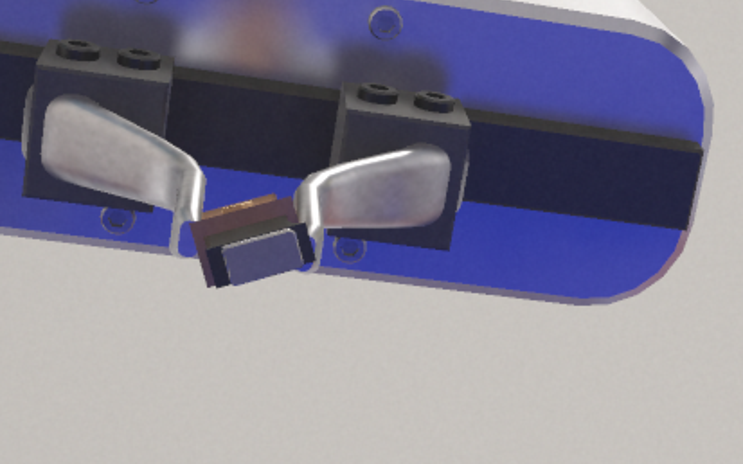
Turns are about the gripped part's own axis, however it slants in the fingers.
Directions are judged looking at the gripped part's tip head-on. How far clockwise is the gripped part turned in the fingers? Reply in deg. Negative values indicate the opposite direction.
-23
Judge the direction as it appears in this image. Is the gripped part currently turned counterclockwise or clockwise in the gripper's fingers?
Counterclockwise
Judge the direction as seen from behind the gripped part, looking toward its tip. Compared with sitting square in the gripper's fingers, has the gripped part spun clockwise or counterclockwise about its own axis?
Clockwise
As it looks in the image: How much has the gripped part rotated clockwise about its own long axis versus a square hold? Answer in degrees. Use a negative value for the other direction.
-23
